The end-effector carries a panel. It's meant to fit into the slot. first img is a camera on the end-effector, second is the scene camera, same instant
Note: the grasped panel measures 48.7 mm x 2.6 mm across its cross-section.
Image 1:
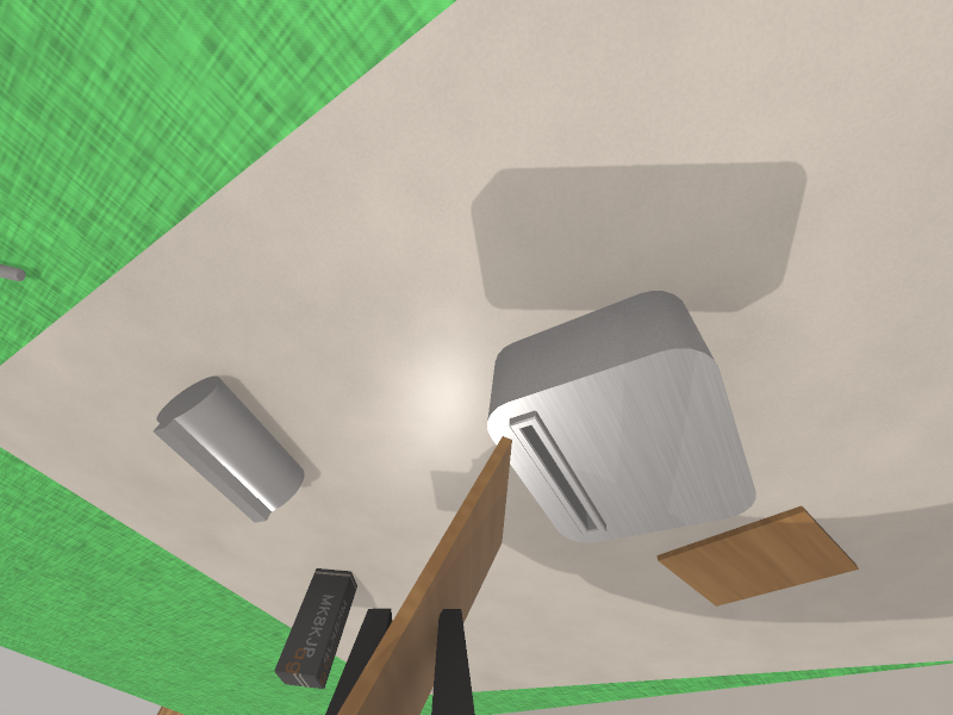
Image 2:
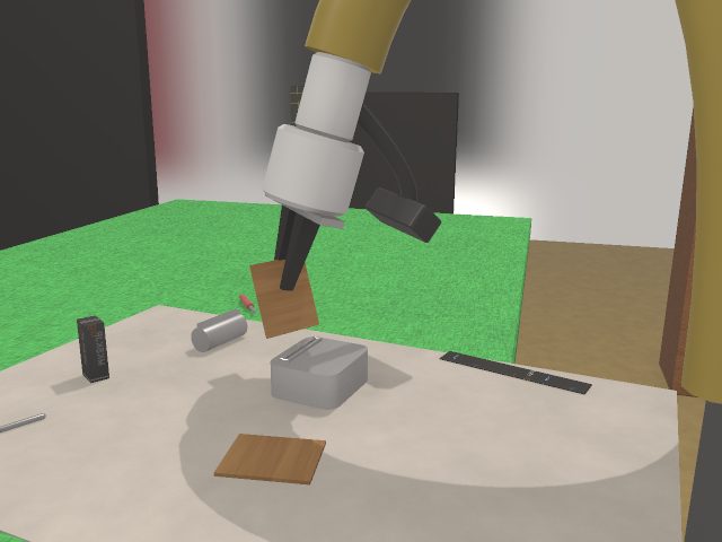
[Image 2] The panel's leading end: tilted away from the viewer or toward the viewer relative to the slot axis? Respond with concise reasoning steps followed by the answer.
If it were straight, the panel would be seen about 70° from end-on
It's seen about 86° from end-on
Its back end leans 86 - 70 = 16° away from the viewer, so its leading end points toward the viewer
Answer: toward

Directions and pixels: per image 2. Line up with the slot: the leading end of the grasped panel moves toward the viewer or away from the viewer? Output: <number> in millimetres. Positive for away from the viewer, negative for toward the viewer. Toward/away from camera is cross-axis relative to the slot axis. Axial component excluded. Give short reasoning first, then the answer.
Image 2: leading end at (293, 331), slot at (301, 347)
Image 1: leading end at (502, 495), slot at (562, 483)
Let g be the gap along the axis, d the offset away from image 2's camera, and s the offset to the right in image 2
s ≈ -6.4 mm
In image 2 it looks 13.1 mm out along the axis: 0.93 g + 0.37 d = 13.1
In image 1 it looks -16.3 mm across the axis (right is positive): -0.78 d + 0.63 s = -16.3
Solving: g = 7.8 mm, d = 15.7 mm
Answer: -15.7

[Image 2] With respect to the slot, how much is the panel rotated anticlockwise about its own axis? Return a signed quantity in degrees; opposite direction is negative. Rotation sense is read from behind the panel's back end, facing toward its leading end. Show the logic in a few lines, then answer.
Across its leading end, its midline runs from (266, 338) to (318, 324)
Matched to the slot, that would run from (277, 337) to (308, 326)
So it's rolled about 31° clockwise
Answer: -31

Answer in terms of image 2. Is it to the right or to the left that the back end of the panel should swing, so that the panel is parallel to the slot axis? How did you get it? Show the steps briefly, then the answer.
Leading end at (293, 331)
50 mm back along its center line: (279, 272)
If it were straight, that would be at (292, 272)
The difference has a component of 12.8 px to the left
At about 1.24 px/mm, that's 12.8 / 1.24 = 10.3 mm
Its back end leans asin(10.3 / 50) = 12° that way, so its leading end points to the right
Answer: right
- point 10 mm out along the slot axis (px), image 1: (564, 514)
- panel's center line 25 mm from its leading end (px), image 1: (459, 577)
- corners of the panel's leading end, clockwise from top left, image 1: (502, 435), (512, 439), (502, 542), (494, 539)
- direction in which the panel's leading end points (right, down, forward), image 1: [0.45, -0.57, 0.68]
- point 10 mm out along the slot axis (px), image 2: (301, 335)
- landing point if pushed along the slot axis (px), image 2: (293, 340)
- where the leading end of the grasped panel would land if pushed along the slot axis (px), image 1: (504, 473)

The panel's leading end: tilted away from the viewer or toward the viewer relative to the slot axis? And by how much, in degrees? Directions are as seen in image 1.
toward, 1°
